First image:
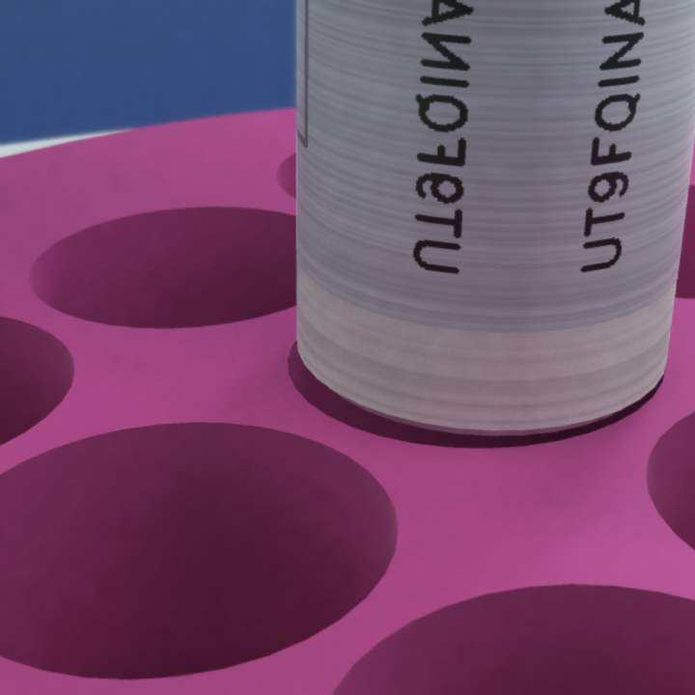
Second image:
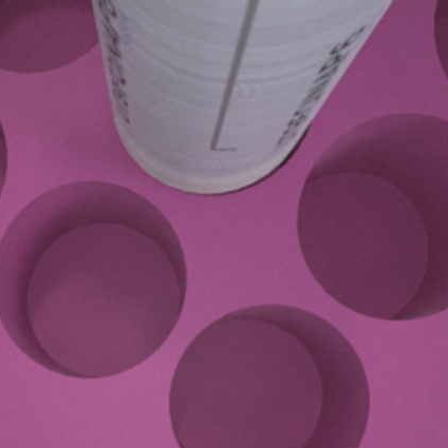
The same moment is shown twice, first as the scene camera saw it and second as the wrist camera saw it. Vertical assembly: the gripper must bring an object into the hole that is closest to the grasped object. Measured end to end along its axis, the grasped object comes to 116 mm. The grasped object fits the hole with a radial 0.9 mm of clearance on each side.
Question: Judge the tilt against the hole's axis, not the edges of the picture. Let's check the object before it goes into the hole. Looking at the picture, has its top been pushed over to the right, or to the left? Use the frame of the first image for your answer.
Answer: Right
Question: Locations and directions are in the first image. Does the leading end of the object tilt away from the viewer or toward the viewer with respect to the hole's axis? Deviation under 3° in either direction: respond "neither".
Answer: neither
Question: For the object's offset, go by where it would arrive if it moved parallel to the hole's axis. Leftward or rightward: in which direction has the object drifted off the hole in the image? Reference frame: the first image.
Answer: Rightward
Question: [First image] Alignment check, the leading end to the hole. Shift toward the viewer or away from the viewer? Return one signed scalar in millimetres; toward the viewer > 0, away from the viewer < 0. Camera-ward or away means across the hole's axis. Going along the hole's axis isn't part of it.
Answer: -1.3
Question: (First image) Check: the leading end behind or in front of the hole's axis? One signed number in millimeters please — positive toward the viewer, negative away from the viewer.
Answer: 1.3
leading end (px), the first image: [479, 351]
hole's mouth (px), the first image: [474, 356]
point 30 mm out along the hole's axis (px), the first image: [475, 179]
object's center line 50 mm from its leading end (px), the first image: [498, 43]
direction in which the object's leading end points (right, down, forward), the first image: [-0.01, 0.90, 0.44]
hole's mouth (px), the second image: [214, 92]
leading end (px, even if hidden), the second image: [210, 93]
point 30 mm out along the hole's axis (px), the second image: [227, 28]
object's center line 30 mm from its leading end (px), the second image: [222, 34]
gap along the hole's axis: 1.4 mm
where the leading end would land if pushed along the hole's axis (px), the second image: [209, 95]
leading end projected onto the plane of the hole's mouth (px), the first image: [479, 359]
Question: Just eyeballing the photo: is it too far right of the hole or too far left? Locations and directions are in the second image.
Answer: It's too far left.
